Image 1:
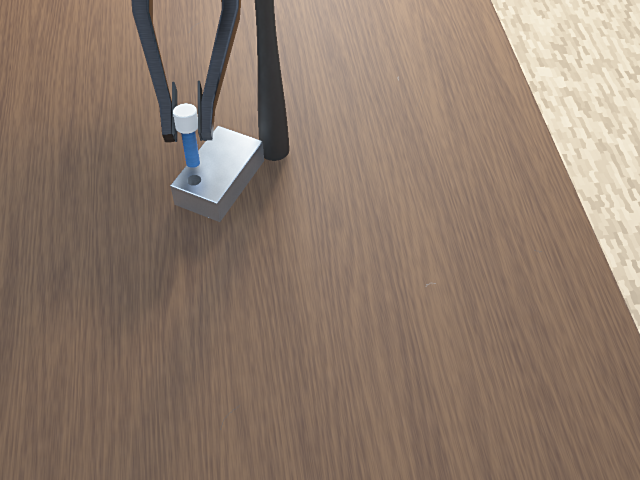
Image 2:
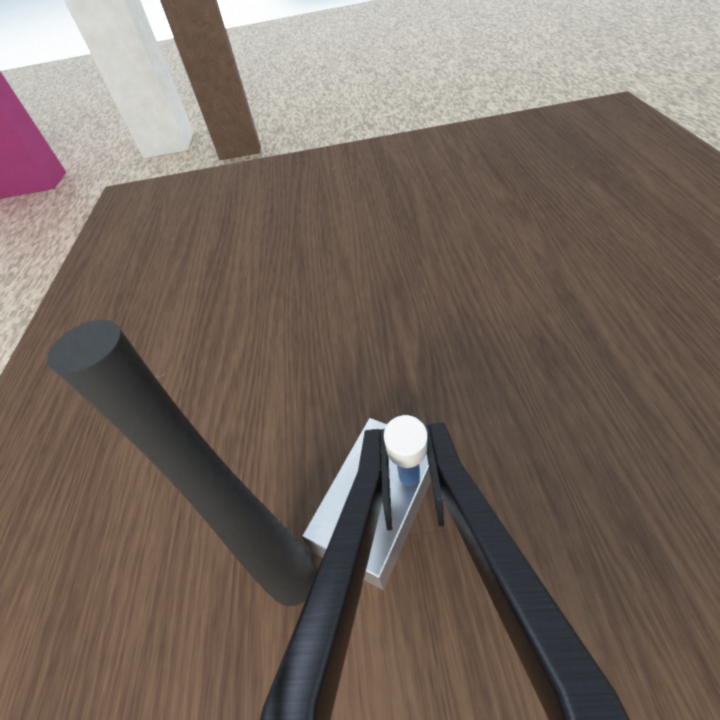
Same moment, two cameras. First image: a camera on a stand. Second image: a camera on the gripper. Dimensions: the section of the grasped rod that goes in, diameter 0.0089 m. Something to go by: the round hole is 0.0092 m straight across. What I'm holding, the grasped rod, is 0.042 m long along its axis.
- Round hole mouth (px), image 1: (194, 180)
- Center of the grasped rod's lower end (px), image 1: (193, 163)
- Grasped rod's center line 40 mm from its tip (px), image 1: (185, 112)
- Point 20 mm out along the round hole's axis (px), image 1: (190, 158)
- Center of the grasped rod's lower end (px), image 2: (409, 475)
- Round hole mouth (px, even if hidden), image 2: (405, 452)
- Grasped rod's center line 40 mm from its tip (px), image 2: (405, 436)
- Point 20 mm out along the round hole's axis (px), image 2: (402, 428)
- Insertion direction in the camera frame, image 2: [0.13, 0.65, 0.75]
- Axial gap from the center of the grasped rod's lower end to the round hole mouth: 0.30 cm
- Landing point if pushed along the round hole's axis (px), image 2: (409, 478)
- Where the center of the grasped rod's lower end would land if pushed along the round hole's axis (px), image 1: (193, 166)
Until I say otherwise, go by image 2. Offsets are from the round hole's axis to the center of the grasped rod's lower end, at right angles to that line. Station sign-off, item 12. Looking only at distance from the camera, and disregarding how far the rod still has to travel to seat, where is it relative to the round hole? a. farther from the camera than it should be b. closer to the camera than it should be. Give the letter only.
b
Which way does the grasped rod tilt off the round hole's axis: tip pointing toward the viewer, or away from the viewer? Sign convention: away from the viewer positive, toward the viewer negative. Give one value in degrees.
+7.1
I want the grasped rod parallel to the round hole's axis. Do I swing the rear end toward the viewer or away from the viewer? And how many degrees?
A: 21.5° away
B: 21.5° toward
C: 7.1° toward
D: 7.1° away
D
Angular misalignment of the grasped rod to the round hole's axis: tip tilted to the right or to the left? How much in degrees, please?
Left, 0.2°
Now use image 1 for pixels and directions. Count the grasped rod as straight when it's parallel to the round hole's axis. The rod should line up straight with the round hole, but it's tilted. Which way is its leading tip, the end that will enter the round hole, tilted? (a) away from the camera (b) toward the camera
b
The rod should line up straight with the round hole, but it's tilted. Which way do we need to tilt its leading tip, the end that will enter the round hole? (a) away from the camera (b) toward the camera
a
